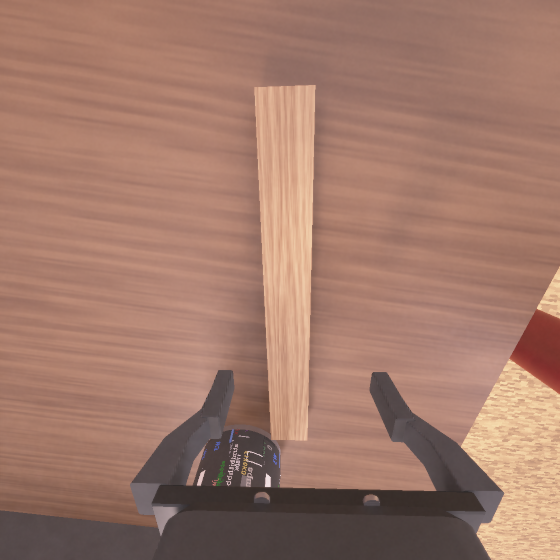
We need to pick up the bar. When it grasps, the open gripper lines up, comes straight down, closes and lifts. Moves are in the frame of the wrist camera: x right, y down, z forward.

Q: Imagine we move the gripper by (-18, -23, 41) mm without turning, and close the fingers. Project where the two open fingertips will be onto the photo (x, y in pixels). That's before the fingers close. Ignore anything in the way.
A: (220, 327) and (325, 328)

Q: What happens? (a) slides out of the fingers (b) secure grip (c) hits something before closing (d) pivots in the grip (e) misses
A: b

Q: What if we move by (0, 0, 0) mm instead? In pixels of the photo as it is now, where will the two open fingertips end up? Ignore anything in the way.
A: (233, 379) and (369, 381)

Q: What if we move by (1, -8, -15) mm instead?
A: (229, 377) and (382, 379)
